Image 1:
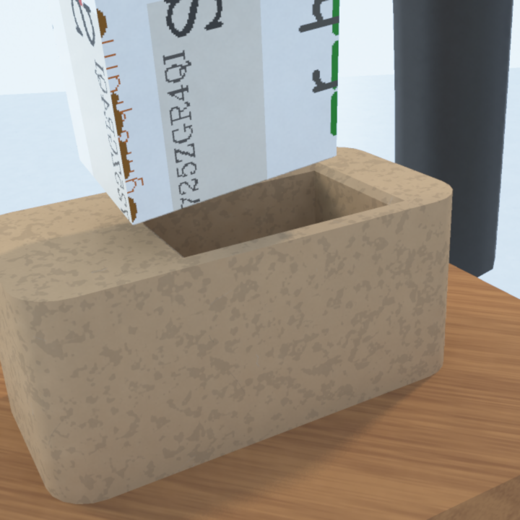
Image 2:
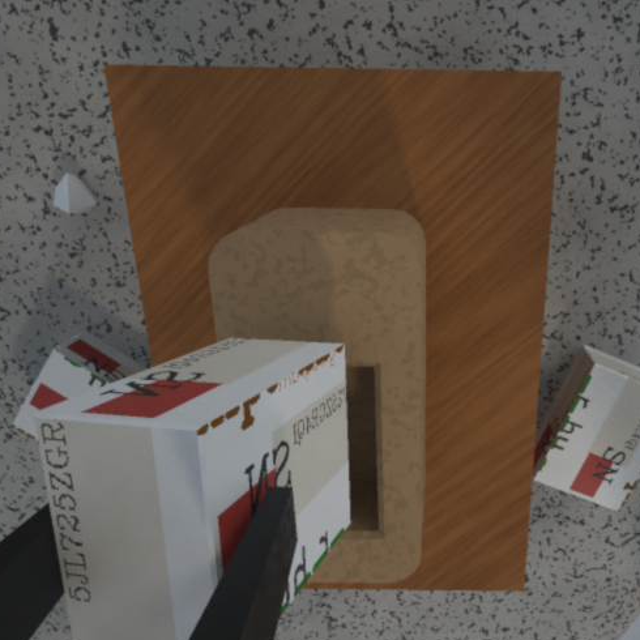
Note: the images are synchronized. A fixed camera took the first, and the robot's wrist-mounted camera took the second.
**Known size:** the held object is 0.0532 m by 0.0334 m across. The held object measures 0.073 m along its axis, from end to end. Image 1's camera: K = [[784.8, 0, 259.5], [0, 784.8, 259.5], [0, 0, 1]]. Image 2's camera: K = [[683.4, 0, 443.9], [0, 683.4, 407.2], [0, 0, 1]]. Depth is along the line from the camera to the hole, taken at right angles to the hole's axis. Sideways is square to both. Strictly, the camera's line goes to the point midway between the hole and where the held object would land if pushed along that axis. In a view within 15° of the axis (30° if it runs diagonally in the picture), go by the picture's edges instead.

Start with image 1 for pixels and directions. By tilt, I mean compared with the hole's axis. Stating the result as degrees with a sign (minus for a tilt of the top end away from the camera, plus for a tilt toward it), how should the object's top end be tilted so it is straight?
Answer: -13.1°

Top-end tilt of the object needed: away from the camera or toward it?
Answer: The top end needs tilting 13.1° away from the camera.

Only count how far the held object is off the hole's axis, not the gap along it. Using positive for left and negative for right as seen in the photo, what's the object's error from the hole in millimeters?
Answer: +12.4 mm

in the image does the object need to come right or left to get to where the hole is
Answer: right

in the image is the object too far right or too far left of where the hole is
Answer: too far left

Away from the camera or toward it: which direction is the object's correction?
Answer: Away from the camera.
